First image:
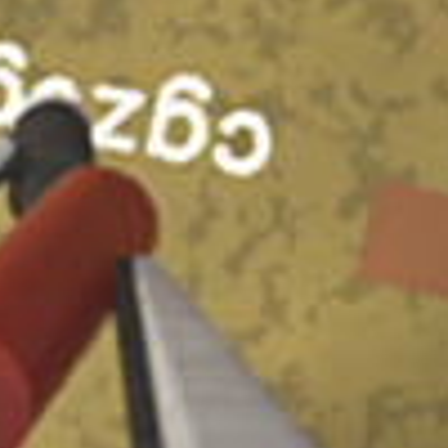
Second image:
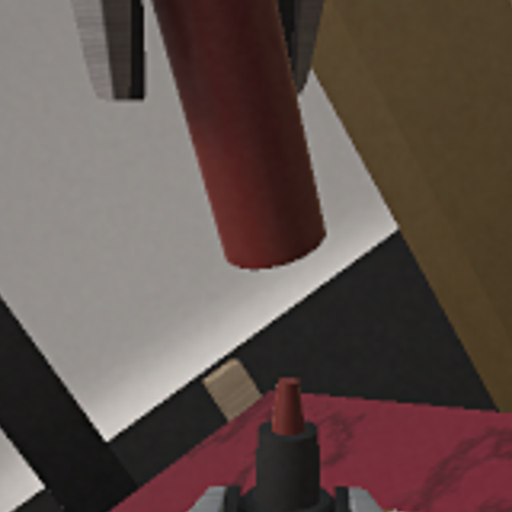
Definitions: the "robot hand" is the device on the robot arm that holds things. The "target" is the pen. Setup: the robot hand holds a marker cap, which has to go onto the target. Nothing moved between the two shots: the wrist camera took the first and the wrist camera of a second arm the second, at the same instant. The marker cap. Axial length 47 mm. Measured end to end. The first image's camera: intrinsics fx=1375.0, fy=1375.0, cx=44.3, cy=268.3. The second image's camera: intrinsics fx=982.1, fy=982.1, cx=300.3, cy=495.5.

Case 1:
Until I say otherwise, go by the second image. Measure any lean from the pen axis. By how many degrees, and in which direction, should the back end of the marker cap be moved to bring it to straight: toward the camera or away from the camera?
14°, away from the camera
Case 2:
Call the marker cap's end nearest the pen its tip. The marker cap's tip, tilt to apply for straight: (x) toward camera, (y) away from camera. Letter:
x
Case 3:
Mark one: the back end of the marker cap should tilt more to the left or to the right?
right
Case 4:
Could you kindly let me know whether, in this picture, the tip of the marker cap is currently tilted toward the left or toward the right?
The tip is tilted toward the right.
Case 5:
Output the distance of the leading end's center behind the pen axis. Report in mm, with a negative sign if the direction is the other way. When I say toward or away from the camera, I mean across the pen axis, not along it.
9.8
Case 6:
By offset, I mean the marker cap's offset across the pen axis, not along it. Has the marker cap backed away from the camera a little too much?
Yes
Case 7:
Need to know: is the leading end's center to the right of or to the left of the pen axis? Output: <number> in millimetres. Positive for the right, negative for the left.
-1.9
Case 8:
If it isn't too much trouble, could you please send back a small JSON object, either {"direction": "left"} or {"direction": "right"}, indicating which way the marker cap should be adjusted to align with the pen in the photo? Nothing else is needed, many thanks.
{"direction": "right"}
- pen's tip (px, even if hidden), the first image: (55, 239)
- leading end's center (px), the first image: (101, 223)
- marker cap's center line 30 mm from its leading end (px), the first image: (18, 322)
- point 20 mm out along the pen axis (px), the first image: (58, 297)
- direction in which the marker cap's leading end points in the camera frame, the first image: [0.32, -0.37, 0.87]
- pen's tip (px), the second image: (288, 380)
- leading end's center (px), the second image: (275, 245)
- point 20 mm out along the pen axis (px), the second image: (289, 236)
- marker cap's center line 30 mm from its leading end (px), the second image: (220, 23)
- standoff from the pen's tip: 17.0 mm
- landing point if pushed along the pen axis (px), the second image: (275, 359)
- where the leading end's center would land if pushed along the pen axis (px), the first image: (95, 179)
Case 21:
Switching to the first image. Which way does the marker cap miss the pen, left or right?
right
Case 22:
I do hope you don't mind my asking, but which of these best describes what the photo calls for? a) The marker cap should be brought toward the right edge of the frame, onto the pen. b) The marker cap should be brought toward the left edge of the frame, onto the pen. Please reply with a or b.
b
